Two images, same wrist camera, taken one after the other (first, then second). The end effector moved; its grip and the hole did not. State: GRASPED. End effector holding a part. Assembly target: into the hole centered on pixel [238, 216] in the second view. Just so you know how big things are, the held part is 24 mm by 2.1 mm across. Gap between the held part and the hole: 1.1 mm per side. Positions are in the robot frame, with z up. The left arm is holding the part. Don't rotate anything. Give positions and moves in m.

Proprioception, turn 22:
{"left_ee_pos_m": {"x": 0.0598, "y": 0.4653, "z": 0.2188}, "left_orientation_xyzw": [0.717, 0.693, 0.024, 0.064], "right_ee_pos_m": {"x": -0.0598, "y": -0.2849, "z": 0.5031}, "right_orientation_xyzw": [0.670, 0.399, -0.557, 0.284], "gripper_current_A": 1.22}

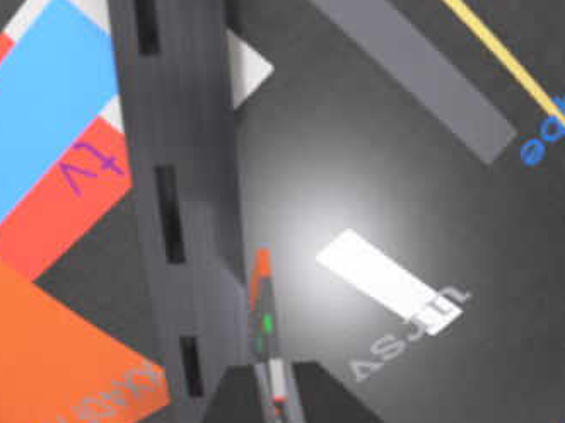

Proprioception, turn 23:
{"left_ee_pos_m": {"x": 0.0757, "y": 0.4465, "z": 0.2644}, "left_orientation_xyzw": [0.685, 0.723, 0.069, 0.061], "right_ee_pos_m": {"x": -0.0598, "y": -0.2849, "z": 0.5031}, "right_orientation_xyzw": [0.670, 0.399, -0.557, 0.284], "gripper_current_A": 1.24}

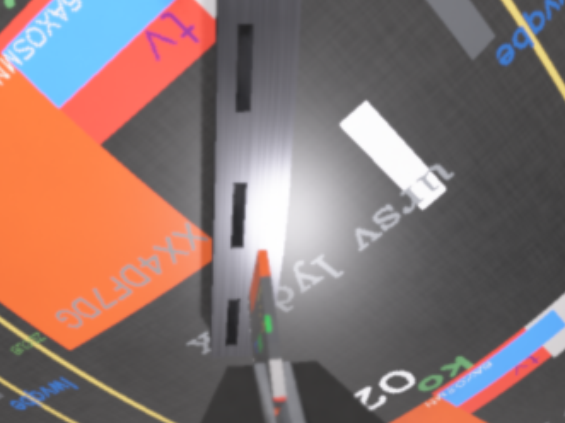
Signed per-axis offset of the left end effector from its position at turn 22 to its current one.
{"x": 0.0159, "y": -0.0188, "z": 0.0456}
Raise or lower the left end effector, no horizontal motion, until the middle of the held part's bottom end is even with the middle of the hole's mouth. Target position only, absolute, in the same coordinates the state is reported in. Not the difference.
{"x": 0.0757, "y": 0.4465, "z": 0.2125}
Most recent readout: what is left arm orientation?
[0.685, 0.723, 0.069, 0.061]
